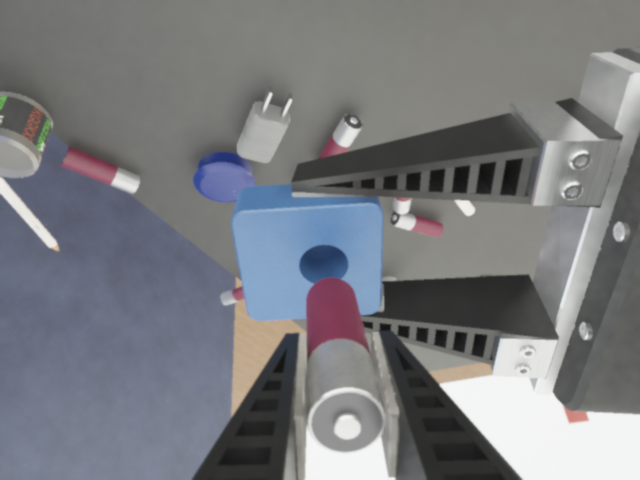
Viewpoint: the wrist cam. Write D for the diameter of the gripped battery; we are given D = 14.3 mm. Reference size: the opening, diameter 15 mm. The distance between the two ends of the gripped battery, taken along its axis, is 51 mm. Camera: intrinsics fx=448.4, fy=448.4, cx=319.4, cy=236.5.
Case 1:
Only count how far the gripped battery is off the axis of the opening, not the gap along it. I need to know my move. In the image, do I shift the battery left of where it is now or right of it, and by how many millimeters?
Left of it, 1.4 mm

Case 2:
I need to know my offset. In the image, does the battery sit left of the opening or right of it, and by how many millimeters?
Right of it, 1.4 mm

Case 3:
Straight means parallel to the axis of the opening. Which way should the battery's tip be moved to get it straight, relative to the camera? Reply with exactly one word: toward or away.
toward

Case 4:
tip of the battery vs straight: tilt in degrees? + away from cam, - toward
+13.9°

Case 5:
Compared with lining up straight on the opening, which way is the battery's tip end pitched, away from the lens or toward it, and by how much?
Away from the lens, 13.9°

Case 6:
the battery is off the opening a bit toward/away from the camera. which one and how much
away, 4.1 mm

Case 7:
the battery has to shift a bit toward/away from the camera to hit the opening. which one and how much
toward, 4.1 mm

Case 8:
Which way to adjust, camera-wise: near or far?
Near.
